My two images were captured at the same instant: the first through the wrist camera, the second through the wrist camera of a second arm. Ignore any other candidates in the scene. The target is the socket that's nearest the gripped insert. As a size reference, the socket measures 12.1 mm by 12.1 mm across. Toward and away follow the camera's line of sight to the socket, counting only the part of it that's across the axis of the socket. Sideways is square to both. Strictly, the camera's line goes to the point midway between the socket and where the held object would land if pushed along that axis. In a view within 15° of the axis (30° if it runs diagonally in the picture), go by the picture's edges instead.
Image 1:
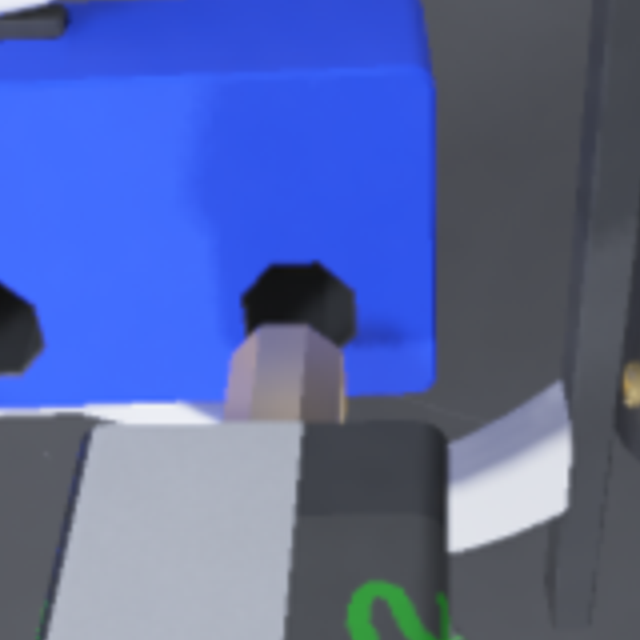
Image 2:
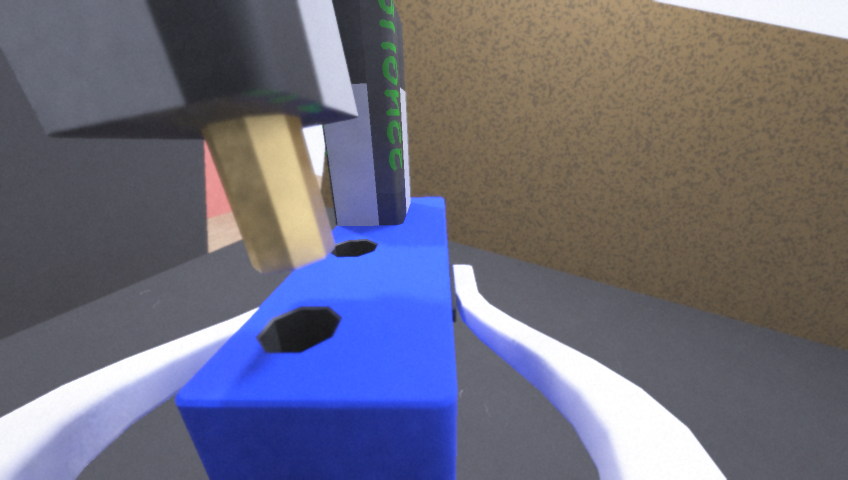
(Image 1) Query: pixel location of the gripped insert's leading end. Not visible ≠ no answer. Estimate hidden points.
[290, 367]
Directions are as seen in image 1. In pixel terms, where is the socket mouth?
[299, 315]
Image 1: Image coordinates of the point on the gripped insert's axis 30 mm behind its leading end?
[267, 592]
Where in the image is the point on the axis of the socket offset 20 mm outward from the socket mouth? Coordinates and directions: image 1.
[297, 419]
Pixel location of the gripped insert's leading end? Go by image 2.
[296, 258]
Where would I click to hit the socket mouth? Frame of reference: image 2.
[300, 326]
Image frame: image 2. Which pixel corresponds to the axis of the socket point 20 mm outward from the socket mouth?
[276, 215]
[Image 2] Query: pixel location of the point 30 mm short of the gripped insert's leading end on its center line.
[226, 45]
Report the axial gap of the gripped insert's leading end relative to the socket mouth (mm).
12.6 mm
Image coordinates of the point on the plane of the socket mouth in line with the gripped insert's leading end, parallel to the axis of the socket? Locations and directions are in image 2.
[310, 324]
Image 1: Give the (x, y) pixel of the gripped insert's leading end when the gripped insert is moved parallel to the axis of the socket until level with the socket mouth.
[292, 305]
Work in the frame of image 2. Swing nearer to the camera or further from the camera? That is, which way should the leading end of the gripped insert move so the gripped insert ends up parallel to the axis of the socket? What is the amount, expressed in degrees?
Further, 7°
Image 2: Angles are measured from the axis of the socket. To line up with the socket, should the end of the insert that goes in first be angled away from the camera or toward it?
away
